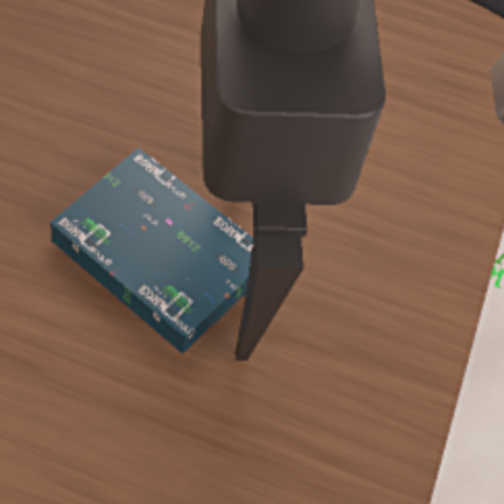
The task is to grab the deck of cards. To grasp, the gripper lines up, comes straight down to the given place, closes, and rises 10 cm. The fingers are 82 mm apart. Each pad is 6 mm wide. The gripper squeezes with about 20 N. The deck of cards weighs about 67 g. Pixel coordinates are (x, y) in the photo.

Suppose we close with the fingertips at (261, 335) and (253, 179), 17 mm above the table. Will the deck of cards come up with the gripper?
No
